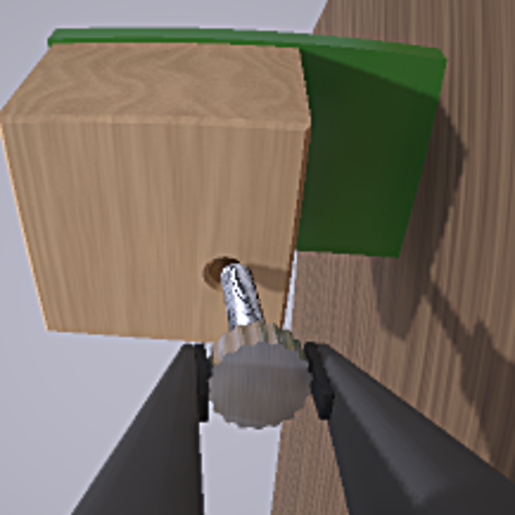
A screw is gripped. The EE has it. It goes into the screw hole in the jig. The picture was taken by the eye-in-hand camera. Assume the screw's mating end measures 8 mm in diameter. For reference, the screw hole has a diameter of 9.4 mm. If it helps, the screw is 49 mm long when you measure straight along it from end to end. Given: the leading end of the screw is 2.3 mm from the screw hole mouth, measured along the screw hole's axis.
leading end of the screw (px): (236,277)
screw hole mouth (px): (226,275)
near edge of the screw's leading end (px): (237,262)
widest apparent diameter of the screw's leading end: 30 px
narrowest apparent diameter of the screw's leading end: 28 px
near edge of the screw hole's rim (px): (227,261)
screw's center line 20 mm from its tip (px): (244,313)
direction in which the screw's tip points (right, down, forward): [0.00, -0.43, 0.90]
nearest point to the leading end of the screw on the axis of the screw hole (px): (226,281)
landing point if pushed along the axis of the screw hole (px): (237,270)
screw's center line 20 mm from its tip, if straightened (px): (233,336)
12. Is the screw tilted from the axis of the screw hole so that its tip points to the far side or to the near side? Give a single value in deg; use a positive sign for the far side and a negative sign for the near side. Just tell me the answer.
+19
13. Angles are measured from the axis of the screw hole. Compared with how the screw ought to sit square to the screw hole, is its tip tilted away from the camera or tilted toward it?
Away from the camera
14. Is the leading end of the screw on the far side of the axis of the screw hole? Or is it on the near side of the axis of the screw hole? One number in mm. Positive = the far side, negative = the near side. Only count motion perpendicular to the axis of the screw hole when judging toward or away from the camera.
-1.7
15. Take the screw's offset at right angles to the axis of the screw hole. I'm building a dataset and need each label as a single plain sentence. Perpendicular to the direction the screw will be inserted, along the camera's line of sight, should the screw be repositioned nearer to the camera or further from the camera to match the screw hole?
It should be repositioned further from the camera.
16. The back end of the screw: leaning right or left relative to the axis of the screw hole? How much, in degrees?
6° right
